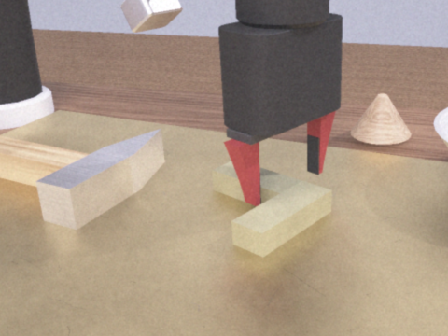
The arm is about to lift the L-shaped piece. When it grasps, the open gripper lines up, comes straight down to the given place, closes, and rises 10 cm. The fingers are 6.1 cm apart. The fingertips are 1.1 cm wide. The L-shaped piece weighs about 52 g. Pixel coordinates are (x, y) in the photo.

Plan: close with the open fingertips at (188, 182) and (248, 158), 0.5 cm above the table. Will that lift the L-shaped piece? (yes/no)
no
